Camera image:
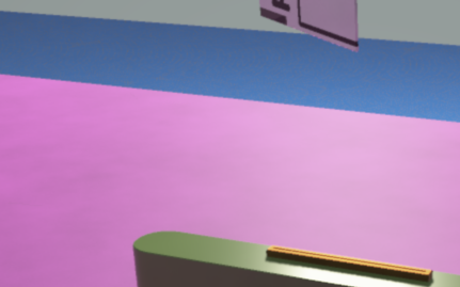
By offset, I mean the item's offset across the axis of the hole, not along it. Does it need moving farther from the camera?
No.
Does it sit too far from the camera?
Yes.
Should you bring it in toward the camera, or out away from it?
In toward the camera
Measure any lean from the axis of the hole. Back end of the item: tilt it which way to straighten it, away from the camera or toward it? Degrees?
Away from the camera, 6°
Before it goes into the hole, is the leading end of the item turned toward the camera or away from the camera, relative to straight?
away
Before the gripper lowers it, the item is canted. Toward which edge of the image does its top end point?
Left
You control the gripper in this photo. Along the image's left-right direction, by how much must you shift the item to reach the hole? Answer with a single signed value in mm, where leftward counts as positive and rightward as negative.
-12.8 mm
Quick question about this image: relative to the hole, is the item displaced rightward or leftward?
It's displaced leftward.
